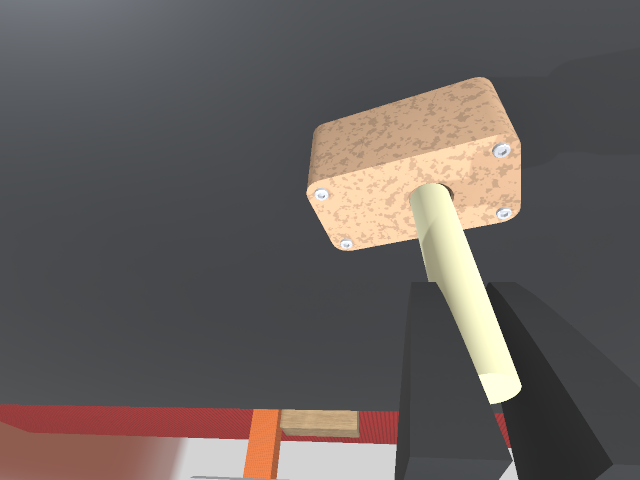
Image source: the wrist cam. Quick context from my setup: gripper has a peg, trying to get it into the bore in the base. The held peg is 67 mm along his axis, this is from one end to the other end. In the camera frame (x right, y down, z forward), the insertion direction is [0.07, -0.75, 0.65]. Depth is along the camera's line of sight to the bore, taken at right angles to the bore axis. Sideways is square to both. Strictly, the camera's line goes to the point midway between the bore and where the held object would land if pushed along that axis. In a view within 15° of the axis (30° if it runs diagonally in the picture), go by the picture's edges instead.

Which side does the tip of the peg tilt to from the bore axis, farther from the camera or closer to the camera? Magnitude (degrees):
farther, 8 deg

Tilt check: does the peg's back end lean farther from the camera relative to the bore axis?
no

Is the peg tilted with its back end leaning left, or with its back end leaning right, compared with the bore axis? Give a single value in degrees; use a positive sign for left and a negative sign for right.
-3

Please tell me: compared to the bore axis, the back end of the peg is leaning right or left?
right

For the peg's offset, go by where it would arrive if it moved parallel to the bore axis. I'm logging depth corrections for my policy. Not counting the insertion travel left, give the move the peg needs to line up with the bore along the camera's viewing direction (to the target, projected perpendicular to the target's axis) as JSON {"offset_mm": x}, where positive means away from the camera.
{"offset_mm": 1.6}

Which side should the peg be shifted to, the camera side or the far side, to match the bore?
The far side, 1.6 mm.

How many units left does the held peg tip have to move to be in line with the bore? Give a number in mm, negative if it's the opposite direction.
-0.1
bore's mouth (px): (430, 200)
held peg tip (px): (429, 199)
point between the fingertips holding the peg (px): (458, 291)
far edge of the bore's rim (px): (432, 213)
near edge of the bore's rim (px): (427, 185)
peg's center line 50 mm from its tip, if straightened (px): (456, 336)
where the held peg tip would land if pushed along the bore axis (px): (429, 196)
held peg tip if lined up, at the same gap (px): (430, 202)
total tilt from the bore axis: 8 deg
